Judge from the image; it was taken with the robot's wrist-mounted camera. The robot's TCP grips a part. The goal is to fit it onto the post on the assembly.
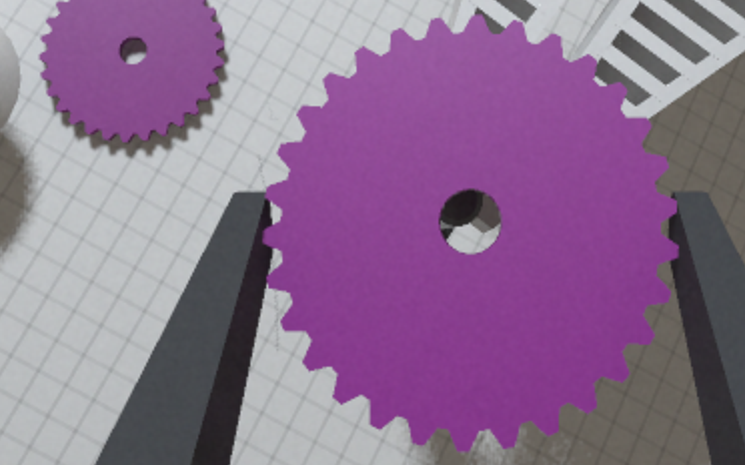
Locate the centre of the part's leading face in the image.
[470, 221]

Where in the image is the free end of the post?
[457, 199]

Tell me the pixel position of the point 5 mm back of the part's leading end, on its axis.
[470, 221]

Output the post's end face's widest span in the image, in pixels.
42 px

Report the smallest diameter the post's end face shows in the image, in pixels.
39 px

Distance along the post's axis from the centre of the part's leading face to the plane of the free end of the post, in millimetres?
Unclear when looking along the axis: about 5 to 23 mm. A side view would help.

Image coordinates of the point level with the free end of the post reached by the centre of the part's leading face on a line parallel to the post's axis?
[459, 223]

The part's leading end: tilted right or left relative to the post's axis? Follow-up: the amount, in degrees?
right, 7°

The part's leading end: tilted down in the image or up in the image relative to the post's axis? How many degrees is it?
up, 1°

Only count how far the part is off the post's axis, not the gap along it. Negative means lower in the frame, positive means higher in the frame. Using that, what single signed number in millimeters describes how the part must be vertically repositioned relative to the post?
+3.4 mm

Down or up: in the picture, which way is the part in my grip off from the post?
down
